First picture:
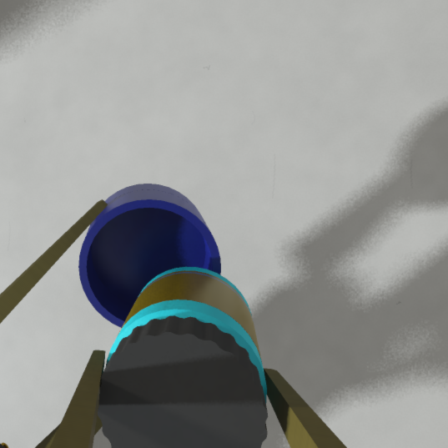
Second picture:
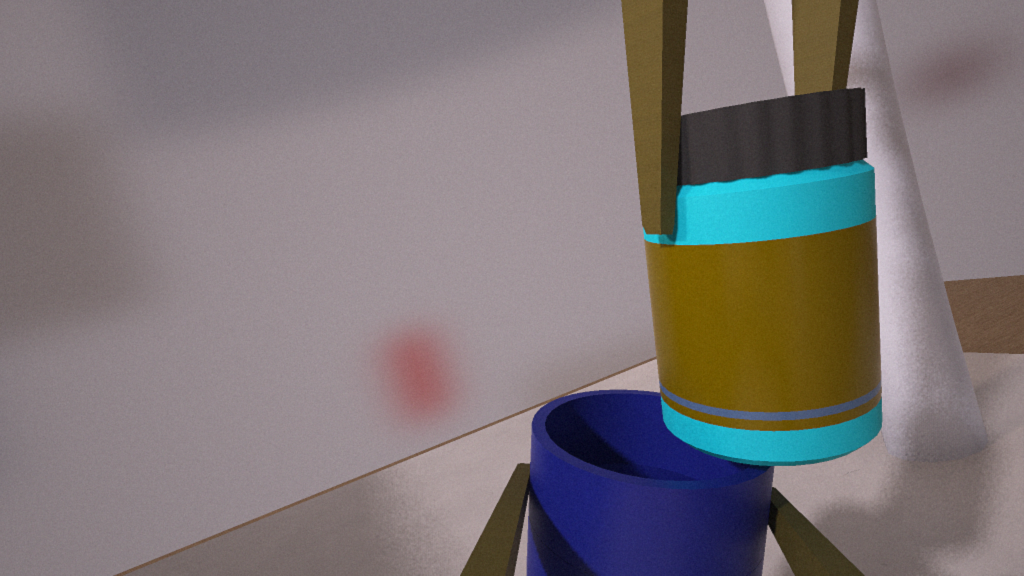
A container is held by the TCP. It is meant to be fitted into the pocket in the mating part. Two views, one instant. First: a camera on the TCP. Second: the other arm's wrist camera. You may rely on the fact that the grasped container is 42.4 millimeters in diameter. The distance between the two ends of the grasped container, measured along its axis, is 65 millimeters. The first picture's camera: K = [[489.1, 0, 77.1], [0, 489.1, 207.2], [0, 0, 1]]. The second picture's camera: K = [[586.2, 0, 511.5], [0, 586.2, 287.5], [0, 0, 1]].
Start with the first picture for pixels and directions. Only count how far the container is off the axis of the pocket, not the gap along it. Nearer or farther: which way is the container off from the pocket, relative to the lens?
Farther

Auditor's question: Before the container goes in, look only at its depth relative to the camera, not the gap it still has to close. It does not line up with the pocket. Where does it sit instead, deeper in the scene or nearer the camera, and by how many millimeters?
Deeper in the scene, 20.8 mm

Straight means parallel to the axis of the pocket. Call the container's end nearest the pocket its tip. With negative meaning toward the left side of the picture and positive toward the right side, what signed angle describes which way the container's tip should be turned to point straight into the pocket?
-8°

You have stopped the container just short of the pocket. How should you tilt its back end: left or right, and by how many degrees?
Right, 8°

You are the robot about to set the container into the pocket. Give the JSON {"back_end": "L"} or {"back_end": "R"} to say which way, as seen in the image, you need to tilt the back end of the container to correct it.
{"back_end": "R"}

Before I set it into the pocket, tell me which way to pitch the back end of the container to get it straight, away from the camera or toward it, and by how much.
Away from the camera by 7°

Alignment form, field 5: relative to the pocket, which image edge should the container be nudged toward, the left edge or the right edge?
Left edge

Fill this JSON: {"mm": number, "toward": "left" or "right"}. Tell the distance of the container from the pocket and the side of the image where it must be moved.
{"mm": 12.3, "toward": "left"}

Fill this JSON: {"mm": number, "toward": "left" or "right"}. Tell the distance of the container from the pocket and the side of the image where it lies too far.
{"mm": 12.3, "toward": "right"}
